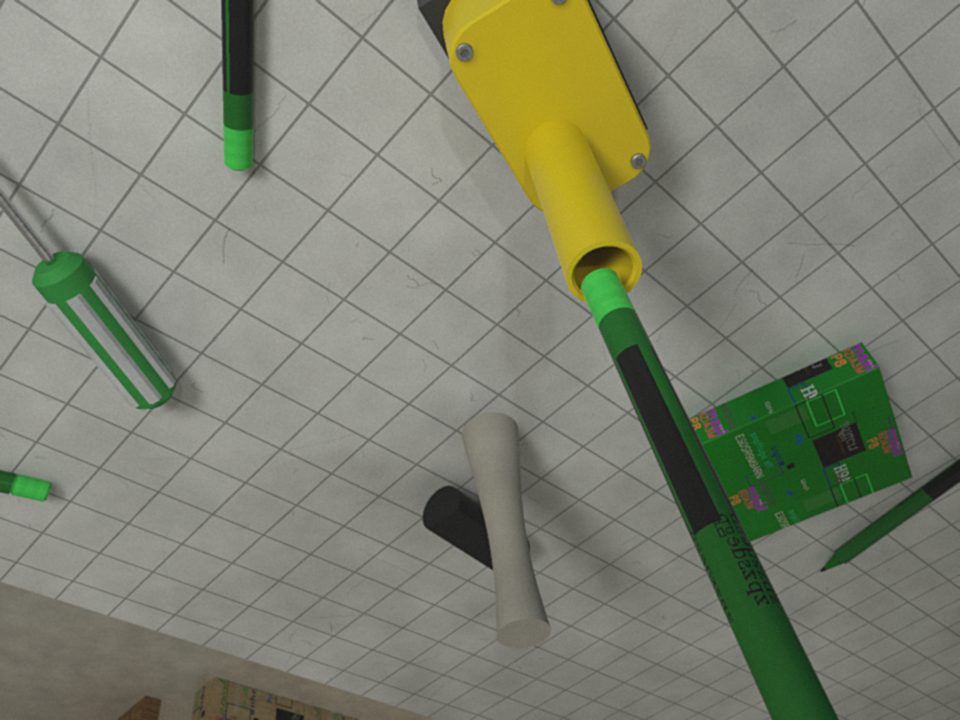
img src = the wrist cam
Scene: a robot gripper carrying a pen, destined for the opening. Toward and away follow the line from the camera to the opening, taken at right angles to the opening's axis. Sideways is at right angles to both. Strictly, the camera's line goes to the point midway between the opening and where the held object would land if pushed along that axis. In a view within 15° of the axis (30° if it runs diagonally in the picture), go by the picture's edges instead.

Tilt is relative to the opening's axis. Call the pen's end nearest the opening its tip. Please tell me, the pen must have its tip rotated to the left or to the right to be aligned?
To the right.
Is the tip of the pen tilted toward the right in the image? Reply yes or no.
no
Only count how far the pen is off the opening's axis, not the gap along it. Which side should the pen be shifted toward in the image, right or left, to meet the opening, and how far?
Right, 1.7 mm
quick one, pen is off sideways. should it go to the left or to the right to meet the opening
to the right
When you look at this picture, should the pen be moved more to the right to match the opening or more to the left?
right
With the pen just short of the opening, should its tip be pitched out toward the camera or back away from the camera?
Back away from the camera
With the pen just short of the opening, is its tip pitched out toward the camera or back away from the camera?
Out toward the camera
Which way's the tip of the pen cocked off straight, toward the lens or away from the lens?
Toward
